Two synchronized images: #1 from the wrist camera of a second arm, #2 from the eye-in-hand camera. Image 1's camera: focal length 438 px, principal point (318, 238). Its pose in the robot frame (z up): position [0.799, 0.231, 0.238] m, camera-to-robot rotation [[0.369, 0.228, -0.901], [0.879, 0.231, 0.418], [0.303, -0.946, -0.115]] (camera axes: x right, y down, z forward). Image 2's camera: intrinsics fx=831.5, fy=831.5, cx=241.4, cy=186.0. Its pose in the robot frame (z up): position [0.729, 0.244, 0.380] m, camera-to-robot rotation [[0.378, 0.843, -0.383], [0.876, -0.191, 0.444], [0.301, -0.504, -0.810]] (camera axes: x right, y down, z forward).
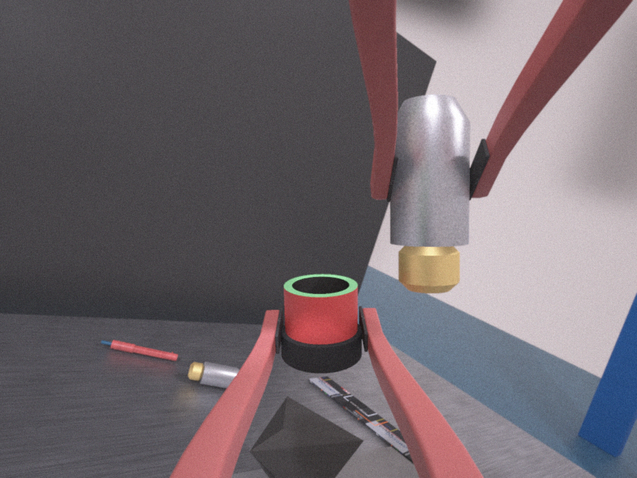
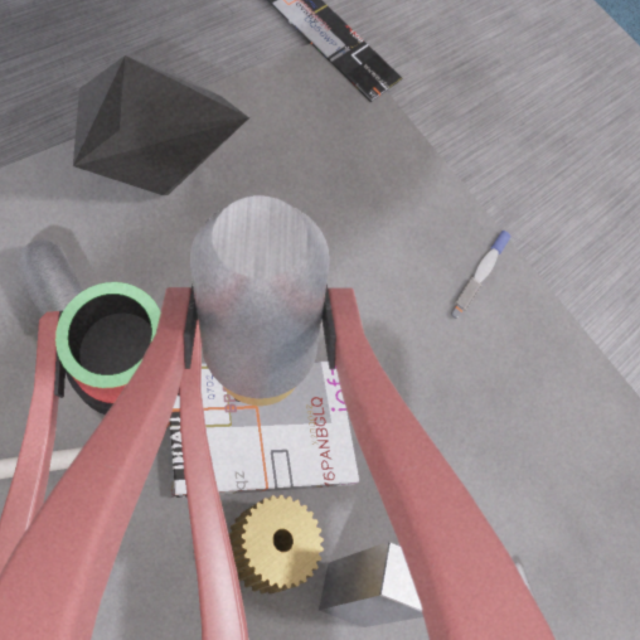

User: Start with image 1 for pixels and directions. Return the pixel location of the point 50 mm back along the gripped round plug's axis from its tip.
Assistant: (429, 120)

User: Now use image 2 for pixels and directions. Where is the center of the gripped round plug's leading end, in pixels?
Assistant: (259, 369)

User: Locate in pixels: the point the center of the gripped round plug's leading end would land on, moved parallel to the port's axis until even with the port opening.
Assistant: (259, 370)

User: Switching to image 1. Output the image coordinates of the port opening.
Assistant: (320, 284)

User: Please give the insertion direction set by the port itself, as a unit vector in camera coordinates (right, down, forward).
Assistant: [0.01, 0.98, 0.20]

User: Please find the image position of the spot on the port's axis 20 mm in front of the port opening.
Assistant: (319, 223)

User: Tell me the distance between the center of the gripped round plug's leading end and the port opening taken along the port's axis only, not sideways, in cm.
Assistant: 0.1 cm

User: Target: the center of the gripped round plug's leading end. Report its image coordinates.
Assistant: (428, 289)

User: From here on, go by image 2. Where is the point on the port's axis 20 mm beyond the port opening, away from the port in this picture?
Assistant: (94, 303)

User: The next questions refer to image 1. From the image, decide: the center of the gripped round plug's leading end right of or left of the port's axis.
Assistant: Right

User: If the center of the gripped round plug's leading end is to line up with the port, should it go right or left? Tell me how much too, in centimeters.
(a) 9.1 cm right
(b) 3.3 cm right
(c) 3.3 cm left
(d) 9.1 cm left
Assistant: c

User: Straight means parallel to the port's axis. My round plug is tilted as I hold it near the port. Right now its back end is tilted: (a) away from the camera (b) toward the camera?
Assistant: a

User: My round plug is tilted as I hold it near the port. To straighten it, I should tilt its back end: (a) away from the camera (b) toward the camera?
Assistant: b

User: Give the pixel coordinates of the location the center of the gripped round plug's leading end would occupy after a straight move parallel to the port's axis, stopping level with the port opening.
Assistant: (428, 292)

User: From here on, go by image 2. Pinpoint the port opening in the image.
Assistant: (110, 333)

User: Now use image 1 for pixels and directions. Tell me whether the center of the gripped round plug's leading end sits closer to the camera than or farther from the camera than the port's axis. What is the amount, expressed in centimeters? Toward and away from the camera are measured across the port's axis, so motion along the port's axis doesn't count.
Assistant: Closer, 0.4 cm

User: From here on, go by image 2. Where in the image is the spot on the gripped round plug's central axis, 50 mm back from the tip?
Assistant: (259, 253)
